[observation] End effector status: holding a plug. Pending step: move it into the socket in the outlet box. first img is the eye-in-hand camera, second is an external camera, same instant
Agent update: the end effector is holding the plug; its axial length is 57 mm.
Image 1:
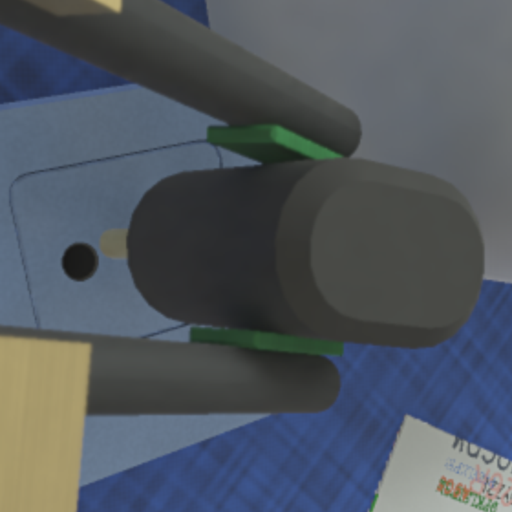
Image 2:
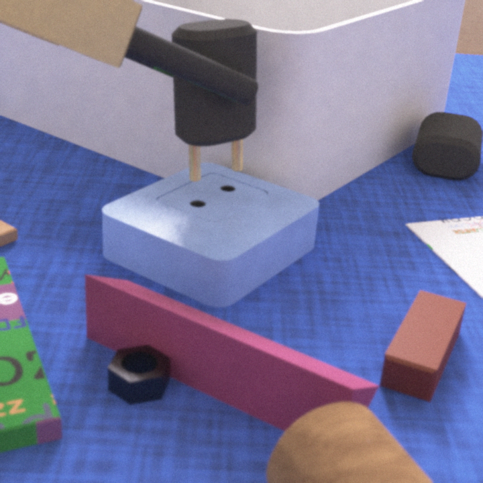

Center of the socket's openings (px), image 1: [135, 248]
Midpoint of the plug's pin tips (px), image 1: [168, 251]
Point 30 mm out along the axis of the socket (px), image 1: [236, 266]
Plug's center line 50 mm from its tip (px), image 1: [367, 255]
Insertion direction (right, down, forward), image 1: [-0.65, -0.15, 0.75]
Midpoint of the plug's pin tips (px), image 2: [216, 175]
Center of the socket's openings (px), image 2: [213, 195]
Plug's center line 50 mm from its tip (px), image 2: [214, 43]
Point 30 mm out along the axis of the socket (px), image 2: [217, 122]
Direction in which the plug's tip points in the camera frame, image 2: [0.00, 0.91, 0.42]
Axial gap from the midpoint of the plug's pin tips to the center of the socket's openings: 0.0084 m
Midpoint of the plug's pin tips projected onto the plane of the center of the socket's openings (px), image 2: [215, 195]
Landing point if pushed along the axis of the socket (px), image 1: [142, 247]
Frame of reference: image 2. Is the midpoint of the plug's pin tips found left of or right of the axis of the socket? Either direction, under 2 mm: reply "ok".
ok
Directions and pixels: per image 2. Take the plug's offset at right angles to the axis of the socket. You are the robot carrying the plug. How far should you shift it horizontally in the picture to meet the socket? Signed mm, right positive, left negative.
-0.9 mm
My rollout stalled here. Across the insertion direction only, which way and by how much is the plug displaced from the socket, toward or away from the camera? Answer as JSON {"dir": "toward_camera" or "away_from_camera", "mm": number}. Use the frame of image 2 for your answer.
{"dir": "away_from_camera", "mm": 0.9}
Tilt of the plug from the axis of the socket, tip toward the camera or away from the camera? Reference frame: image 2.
Toward
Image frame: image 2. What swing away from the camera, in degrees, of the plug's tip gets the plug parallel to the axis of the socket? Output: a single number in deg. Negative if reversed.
+3
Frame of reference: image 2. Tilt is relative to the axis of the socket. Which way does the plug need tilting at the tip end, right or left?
Left
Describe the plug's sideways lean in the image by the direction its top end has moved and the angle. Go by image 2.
Left, 4°
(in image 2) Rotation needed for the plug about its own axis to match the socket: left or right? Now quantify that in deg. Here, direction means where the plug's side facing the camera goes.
Right, 20°
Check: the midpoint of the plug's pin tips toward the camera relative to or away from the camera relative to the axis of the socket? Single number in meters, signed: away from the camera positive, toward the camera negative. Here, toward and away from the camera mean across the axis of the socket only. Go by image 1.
+0.0012
